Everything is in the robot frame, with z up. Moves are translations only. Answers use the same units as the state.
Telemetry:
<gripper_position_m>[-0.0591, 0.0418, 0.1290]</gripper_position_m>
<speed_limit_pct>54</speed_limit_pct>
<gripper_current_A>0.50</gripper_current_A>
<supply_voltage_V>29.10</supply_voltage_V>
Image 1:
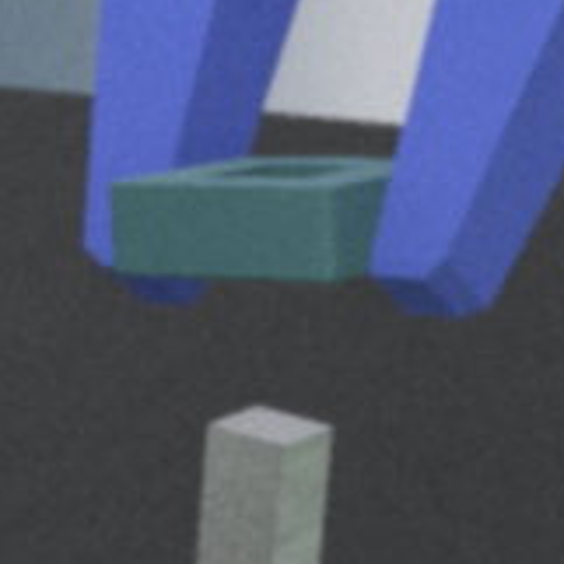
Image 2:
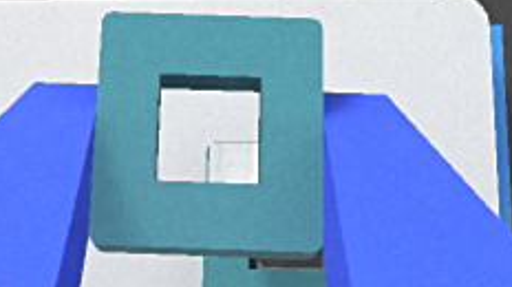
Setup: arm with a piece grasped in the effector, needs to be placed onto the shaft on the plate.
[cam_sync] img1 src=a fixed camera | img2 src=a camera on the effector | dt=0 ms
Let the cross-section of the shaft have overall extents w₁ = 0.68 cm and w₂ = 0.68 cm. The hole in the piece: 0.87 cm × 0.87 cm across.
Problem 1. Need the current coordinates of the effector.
[-0.0591, 0.0418, 0.1290]
